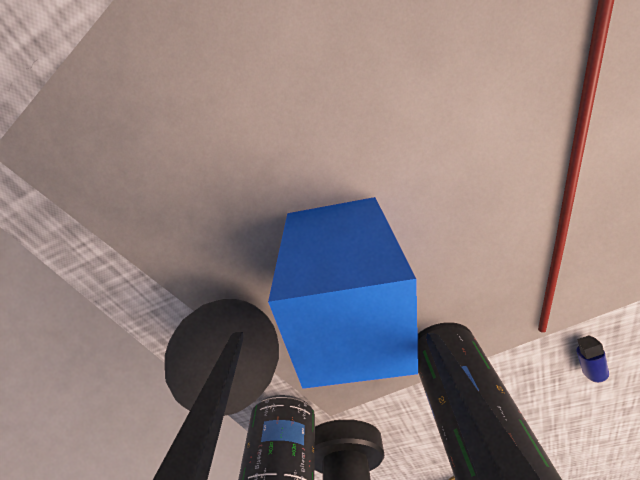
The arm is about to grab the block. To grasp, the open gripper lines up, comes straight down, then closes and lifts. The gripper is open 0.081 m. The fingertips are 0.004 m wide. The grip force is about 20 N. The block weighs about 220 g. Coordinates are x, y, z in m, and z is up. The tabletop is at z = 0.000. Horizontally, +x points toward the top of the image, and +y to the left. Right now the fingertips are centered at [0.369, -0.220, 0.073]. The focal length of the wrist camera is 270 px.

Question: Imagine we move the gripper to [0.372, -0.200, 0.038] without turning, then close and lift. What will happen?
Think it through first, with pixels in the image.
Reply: Open fingertips: [221, 278] and [368, 280]
Their height above the table: 0.038 m
Way in: a finger hits the block at [384, 344].
Answer: A finger hits the block on the way in.

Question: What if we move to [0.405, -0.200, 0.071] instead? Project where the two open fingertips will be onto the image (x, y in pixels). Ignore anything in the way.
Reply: [179, 264] and [392, 267]
